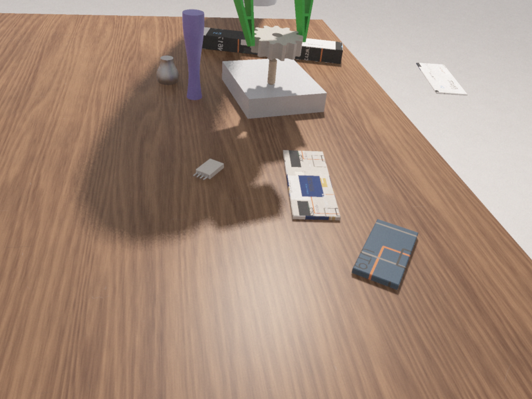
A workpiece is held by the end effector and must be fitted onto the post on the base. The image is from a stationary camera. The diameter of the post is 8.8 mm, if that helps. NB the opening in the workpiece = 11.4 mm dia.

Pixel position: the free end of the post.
(273, 58)
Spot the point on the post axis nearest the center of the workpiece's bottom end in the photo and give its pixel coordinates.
(274, 49)
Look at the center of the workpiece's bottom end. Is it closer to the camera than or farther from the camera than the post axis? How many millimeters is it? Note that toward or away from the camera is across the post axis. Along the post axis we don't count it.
Hard to tell from this view: somewhere between 6.0 mm closer and 7.0 mm farther. I'd look again from closer, or from another side.
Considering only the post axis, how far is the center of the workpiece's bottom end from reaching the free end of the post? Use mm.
10.8 mm
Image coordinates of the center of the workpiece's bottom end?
(275, 50)
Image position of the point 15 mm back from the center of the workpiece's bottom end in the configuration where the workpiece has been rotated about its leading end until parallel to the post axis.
(276, 36)
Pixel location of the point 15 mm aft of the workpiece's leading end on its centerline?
(277, 36)
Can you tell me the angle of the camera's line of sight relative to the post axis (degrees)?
70 degrees
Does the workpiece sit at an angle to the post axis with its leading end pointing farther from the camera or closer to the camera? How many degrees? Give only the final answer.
farther, 2 degrees
